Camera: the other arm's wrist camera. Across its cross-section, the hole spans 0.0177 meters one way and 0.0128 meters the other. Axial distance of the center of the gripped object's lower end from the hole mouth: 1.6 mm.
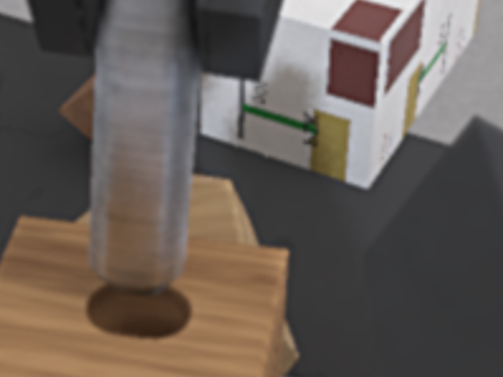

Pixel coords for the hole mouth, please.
(138, 309)

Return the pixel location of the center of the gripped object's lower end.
(135, 282)

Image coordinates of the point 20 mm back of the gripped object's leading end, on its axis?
(141, 181)

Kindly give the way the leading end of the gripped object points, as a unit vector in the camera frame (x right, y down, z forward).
[-0.06, 0.88, 0.48]

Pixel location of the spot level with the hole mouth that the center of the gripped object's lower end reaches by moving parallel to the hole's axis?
(135, 289)

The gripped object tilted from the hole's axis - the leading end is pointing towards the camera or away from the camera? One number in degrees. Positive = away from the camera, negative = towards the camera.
-7

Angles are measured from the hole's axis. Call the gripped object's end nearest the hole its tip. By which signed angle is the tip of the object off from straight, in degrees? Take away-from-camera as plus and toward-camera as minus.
-7°

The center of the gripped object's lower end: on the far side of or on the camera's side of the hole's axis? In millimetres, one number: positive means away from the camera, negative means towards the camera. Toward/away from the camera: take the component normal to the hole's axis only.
4.7

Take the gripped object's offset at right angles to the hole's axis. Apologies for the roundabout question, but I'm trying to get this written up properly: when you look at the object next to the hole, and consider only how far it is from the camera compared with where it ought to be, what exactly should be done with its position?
Move it closer to the camera

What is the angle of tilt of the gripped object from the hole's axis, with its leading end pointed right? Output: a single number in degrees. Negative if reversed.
-4

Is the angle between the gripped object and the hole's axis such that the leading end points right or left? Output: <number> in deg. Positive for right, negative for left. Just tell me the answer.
-4

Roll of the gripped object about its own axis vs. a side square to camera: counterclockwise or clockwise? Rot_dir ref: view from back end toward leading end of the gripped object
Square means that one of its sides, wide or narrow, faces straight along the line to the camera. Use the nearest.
clockwise
